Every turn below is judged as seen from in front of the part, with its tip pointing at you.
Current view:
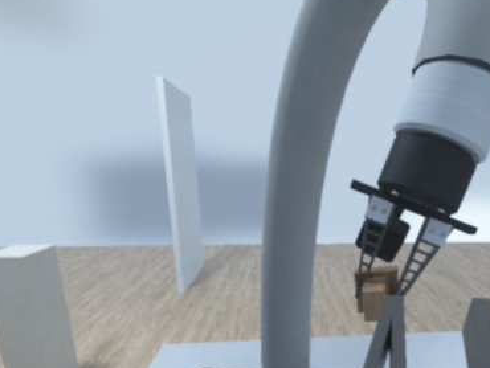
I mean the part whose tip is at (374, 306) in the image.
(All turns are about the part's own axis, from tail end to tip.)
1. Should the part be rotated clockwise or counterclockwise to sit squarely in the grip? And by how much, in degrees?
Clockwise, 27°
